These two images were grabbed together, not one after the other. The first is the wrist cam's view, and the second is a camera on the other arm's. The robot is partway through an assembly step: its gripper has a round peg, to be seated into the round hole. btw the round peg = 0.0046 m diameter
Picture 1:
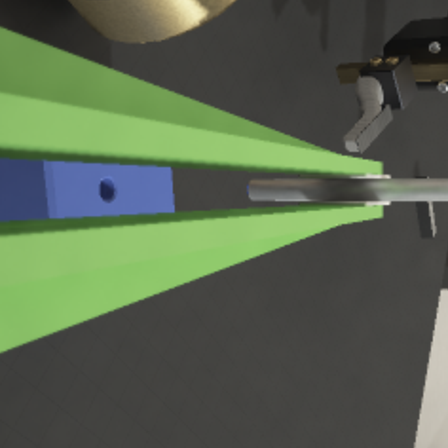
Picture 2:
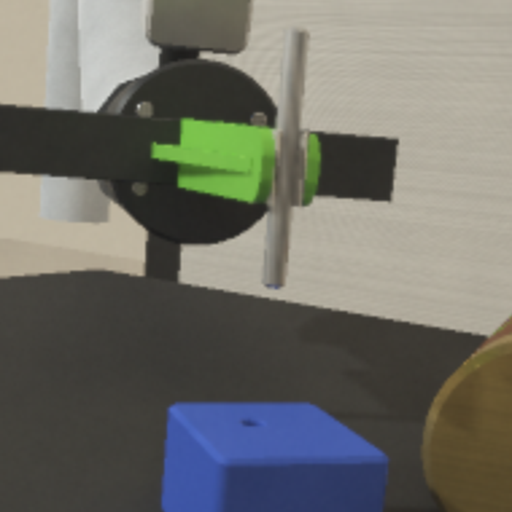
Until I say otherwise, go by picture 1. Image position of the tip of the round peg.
(249, 189)
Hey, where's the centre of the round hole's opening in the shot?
(108, 189)
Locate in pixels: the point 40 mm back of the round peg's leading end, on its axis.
(431, 189)
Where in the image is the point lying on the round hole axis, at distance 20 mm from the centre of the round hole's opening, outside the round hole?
(190, 189)
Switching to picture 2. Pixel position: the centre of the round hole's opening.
(252, 422)
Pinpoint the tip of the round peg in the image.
(273, 287)
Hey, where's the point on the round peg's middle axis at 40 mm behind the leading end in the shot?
(293, 76)
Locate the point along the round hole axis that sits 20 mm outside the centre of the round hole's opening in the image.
(261, 328)
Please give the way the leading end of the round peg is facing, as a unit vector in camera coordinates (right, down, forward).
[-0.08, 0.98, 0.21]
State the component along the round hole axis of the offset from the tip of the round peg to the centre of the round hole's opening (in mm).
29.7 mm
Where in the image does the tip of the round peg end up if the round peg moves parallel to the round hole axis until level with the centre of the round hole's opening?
(259, 433)
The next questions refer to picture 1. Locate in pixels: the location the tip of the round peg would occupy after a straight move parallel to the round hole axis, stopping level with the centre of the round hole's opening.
(131, 189)
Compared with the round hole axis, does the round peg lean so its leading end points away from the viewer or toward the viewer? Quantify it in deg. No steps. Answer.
0.0°
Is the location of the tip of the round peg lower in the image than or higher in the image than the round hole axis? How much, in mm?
lower, 0.1 mm
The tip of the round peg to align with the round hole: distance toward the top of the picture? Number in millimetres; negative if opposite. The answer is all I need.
0.1
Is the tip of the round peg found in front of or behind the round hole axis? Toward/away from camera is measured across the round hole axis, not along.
behind
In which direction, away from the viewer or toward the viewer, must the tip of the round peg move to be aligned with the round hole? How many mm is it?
toward, 7.5 mm
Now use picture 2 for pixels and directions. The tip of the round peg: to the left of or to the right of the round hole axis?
right
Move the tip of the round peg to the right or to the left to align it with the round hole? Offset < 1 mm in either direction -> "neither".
left
